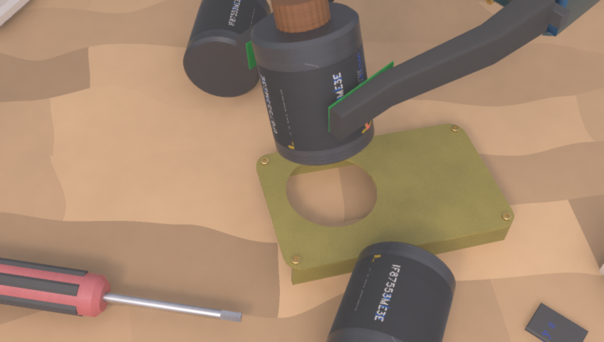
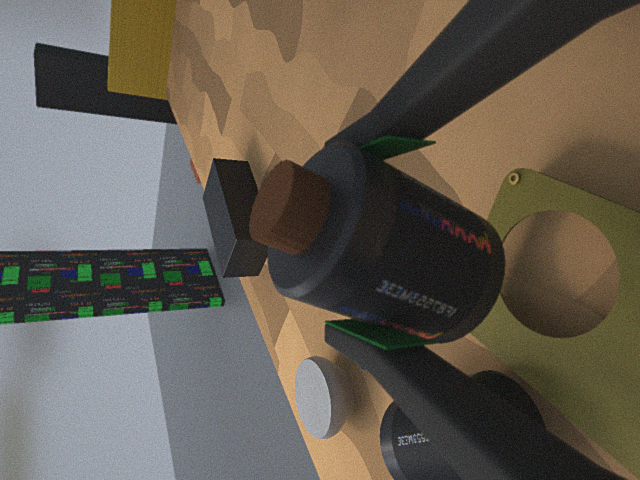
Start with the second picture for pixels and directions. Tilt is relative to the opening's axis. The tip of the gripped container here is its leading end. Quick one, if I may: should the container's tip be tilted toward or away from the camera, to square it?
Toward
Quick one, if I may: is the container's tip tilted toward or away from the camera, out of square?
Away
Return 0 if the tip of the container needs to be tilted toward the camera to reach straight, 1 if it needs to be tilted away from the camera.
0
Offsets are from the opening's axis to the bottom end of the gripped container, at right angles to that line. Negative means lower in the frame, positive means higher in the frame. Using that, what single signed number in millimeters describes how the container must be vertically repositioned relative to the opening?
-1.1 mm
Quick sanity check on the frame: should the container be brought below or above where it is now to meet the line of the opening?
Below
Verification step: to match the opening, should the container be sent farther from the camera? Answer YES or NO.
NO
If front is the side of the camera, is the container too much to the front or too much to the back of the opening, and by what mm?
Too much to the back, 9.2 mm.
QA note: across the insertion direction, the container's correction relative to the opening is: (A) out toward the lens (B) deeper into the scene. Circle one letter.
A
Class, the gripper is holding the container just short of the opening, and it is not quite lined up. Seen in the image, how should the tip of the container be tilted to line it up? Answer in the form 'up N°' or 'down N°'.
up 20°
